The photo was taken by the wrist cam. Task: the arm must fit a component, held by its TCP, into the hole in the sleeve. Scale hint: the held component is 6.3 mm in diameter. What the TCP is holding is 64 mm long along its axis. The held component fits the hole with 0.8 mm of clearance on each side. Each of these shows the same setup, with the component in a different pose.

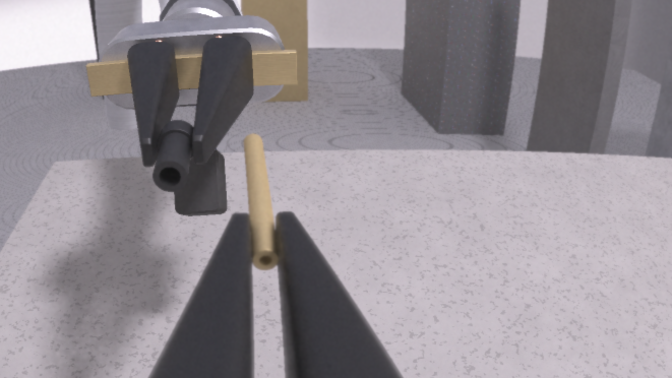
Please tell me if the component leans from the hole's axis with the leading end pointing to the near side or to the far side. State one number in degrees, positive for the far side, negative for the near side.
-2

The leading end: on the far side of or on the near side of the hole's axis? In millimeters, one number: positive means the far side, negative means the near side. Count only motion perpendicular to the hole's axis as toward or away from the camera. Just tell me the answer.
-19.0
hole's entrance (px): (169, 176)

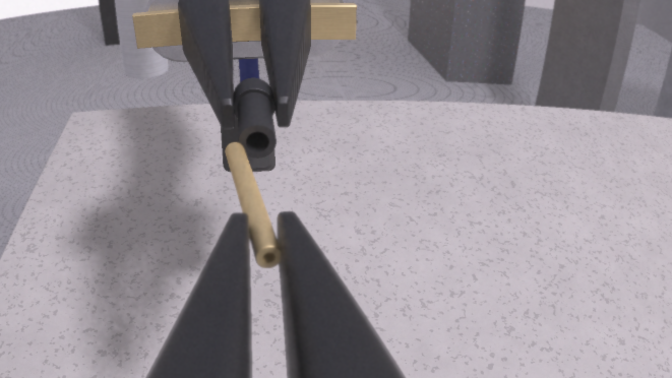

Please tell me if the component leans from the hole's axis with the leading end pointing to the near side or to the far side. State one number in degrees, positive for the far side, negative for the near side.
7

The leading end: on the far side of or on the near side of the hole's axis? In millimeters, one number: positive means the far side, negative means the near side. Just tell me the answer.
2.3
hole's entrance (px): (257, 142)

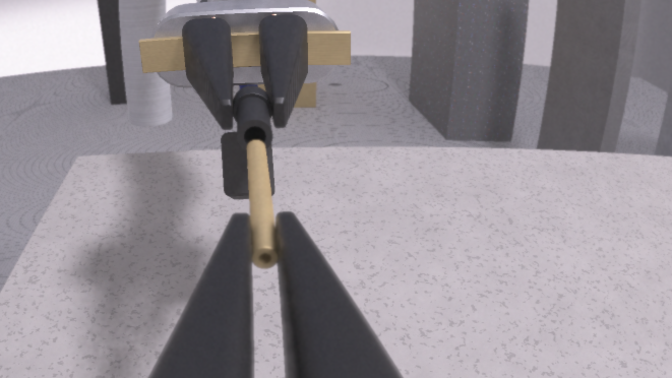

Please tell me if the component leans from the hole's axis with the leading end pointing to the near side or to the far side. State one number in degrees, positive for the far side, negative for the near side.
0

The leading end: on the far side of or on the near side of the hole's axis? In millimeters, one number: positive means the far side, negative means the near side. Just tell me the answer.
0.0
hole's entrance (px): (255, 136)
